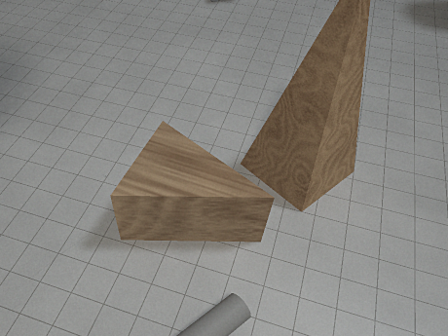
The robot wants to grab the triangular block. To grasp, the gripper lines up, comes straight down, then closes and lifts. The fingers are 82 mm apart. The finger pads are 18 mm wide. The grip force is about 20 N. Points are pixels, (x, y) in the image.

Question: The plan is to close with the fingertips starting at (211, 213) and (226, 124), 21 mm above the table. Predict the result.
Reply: A finger hits the triangular block on the way in.
